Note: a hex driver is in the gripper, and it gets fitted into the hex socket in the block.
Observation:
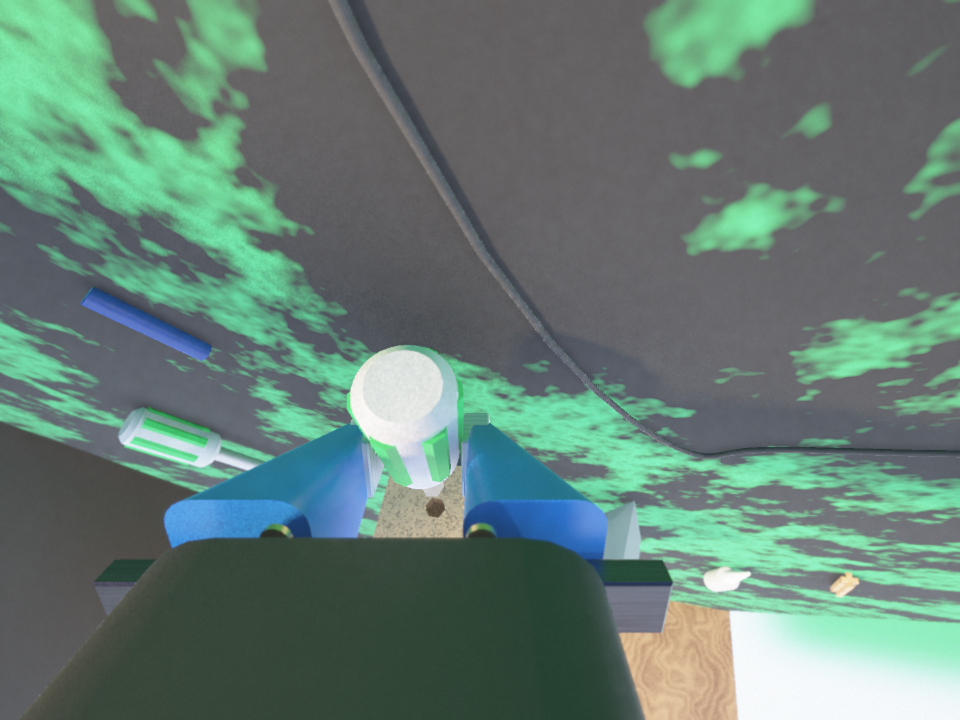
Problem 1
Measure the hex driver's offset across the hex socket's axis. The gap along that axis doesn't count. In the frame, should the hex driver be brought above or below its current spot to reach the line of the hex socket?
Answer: Below

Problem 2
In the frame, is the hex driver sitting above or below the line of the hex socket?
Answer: Above

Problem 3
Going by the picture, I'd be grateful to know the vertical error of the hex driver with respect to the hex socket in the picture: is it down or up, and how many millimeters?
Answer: Up, 3.9 mm

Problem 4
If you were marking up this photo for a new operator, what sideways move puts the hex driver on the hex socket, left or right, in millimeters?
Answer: Left, 0.8 mm

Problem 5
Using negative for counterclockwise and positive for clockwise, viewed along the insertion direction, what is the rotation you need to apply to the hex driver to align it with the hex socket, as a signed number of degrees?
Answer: +9.7°
